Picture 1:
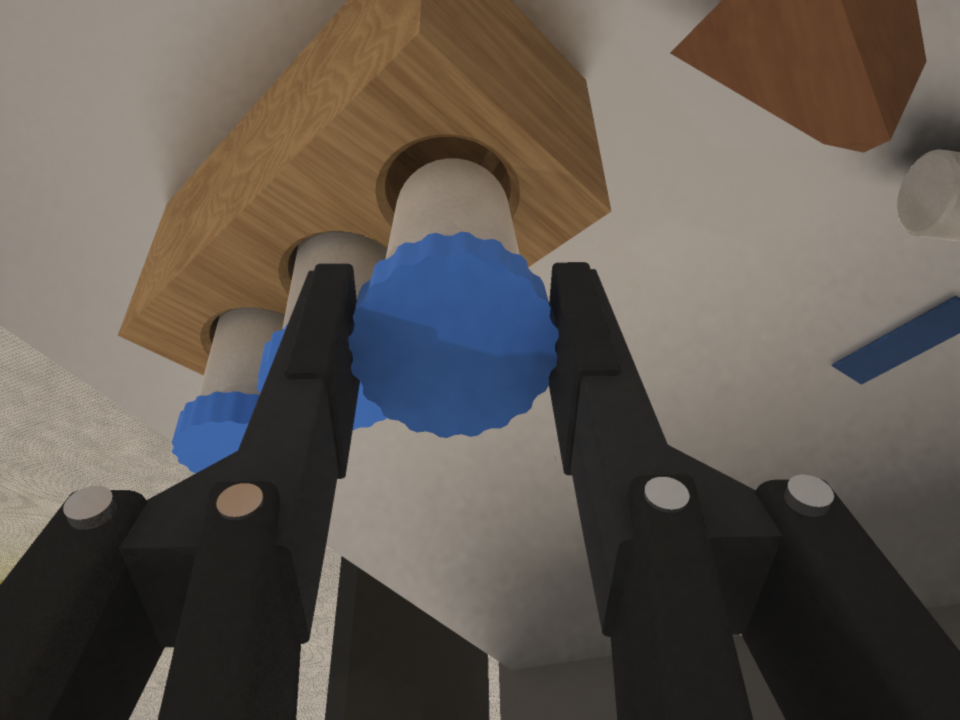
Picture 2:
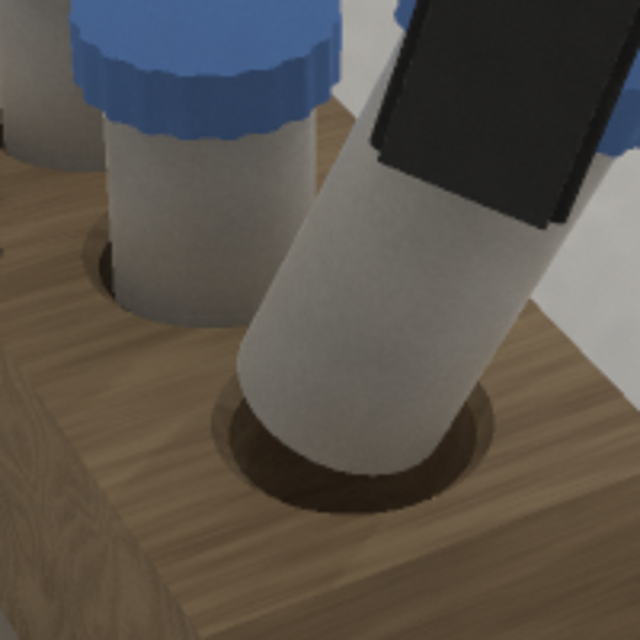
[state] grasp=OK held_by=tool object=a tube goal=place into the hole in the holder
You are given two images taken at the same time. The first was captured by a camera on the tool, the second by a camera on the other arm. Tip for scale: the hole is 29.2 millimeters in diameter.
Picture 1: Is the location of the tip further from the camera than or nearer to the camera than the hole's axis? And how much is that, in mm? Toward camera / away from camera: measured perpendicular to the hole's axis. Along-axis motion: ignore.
1.4 mm further
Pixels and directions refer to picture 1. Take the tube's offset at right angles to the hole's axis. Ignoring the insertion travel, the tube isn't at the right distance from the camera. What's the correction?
Bring it closer to the camera.
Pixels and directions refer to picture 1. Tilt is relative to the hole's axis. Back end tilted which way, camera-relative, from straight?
Toward the camera.
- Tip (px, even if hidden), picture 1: (452, 213)
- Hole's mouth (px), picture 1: (448, 196)
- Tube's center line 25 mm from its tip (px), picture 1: (453, 254)
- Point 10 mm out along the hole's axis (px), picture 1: (447, 225)
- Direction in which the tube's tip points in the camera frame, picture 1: [-0.04, -0.50, 0.87]
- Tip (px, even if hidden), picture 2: (340, 393)
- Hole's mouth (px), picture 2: (354, 419)
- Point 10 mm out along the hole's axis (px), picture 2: (354, 353)
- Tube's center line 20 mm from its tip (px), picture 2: (404, 279)
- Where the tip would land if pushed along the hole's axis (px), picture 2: (339, 422)
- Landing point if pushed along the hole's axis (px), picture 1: (452, 200)
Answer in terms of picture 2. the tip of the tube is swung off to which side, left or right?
left
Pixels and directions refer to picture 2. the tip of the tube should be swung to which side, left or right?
right
